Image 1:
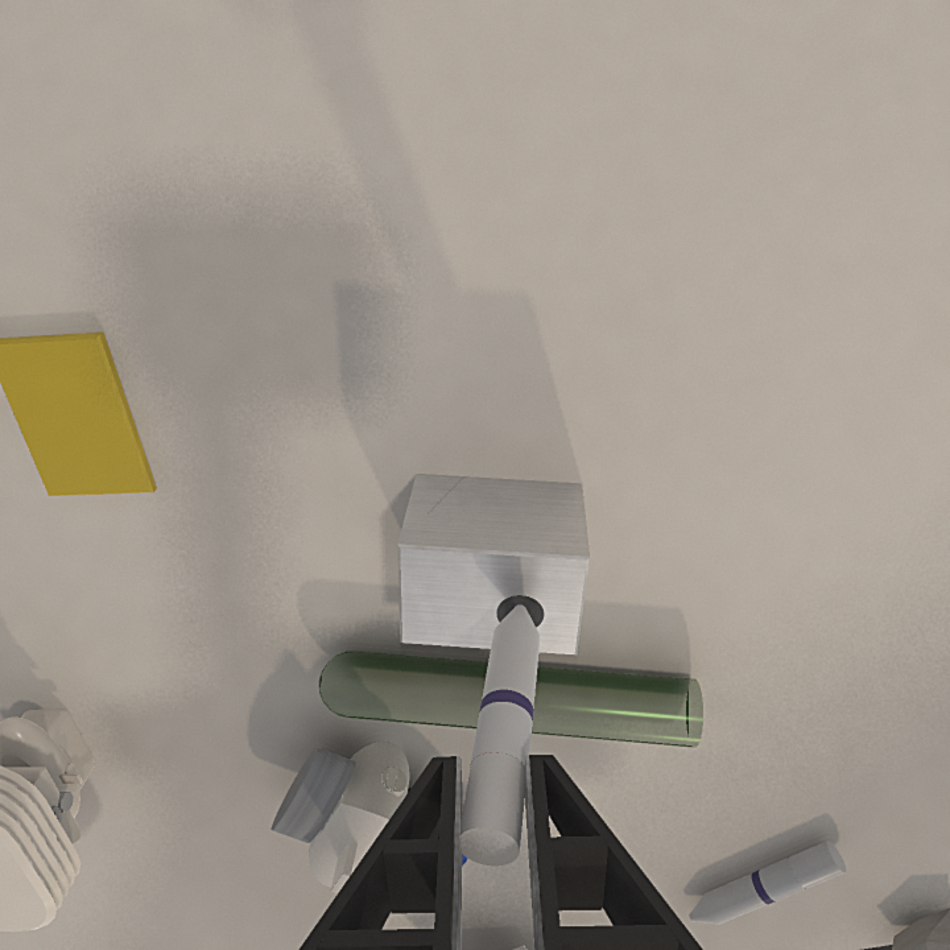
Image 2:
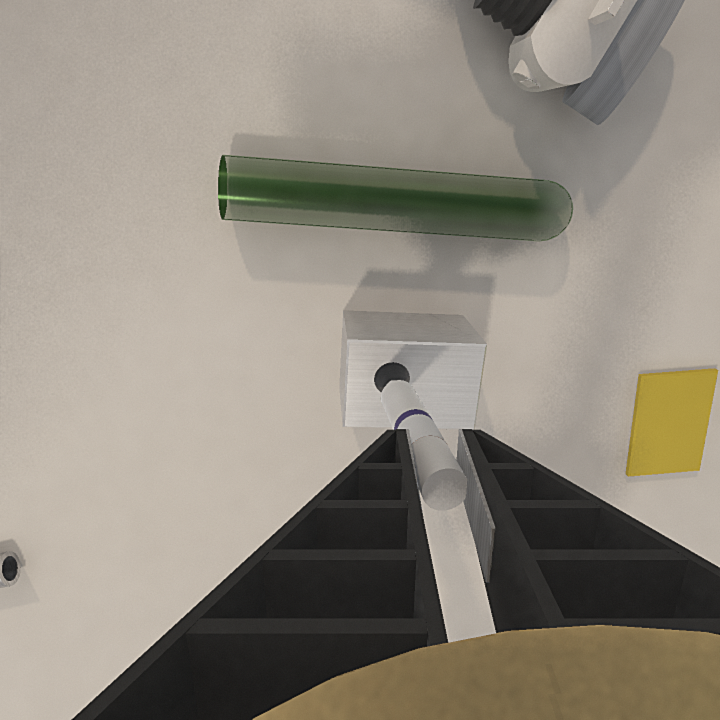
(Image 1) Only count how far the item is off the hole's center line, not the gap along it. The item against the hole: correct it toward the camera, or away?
away
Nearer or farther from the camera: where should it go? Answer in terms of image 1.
farther
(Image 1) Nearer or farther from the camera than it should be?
nearer
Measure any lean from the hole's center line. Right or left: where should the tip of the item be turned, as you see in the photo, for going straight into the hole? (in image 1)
left
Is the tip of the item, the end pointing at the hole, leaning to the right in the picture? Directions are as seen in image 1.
Yes
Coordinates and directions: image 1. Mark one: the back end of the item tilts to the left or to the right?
left
